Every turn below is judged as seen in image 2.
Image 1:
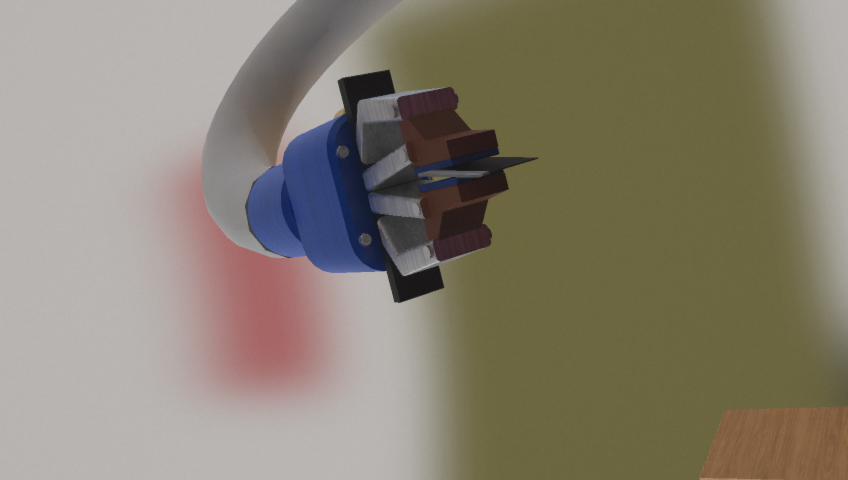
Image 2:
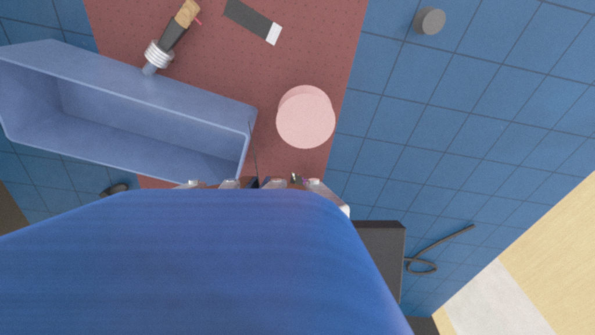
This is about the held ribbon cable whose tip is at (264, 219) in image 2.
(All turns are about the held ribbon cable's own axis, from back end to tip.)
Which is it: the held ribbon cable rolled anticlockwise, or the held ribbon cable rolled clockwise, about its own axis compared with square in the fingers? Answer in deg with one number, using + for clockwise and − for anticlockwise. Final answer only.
-14
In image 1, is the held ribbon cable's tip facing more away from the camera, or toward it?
Toward
